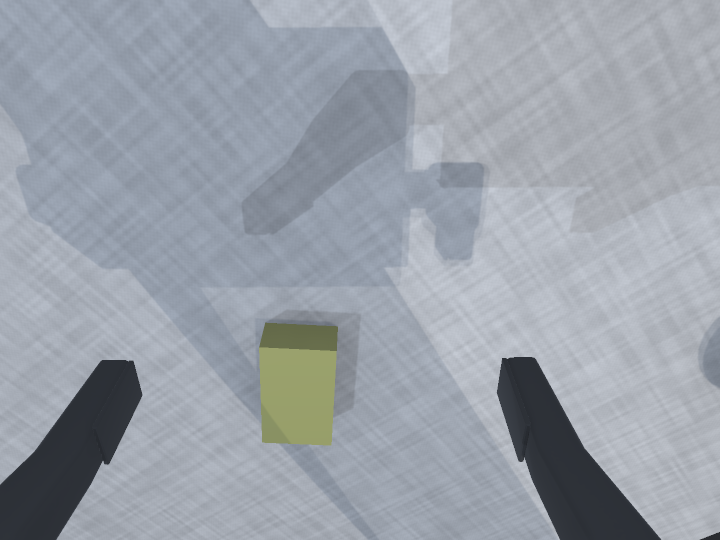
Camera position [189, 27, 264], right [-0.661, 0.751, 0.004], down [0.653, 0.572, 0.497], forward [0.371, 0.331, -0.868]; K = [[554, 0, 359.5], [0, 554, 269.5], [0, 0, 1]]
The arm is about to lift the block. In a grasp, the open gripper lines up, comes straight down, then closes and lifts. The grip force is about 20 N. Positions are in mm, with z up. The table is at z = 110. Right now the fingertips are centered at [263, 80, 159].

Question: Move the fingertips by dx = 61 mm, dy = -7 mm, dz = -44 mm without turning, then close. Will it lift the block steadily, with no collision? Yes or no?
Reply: No

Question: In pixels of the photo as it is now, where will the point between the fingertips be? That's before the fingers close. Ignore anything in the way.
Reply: [199, 385]

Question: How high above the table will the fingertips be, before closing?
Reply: 6 mm
